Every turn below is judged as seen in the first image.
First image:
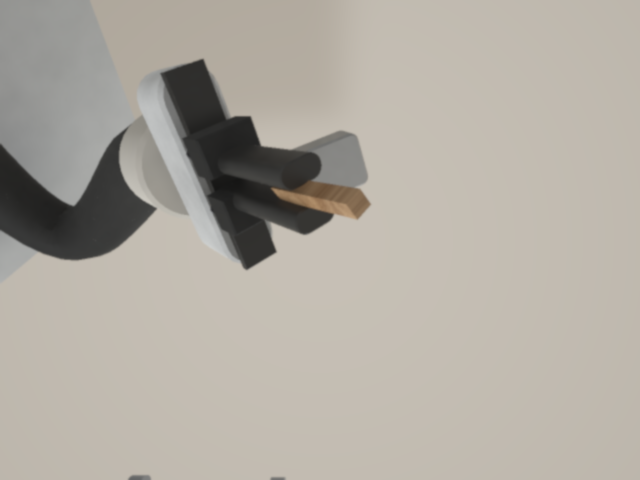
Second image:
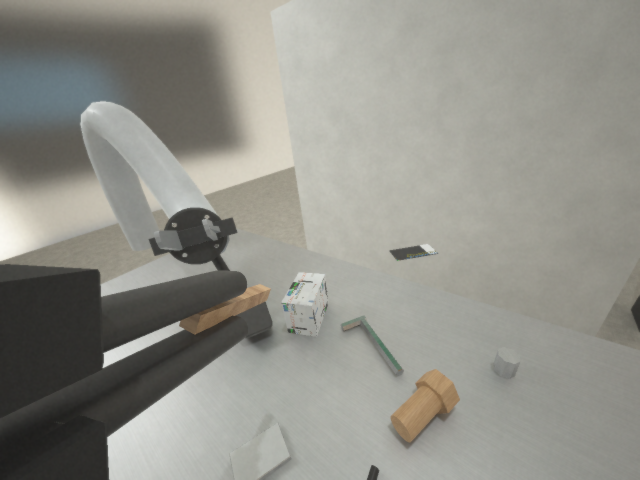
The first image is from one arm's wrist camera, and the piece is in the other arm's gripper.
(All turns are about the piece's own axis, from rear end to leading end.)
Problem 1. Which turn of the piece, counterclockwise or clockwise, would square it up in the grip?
Clockwise

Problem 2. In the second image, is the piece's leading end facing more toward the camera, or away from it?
Away

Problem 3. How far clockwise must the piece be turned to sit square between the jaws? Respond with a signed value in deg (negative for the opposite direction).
19
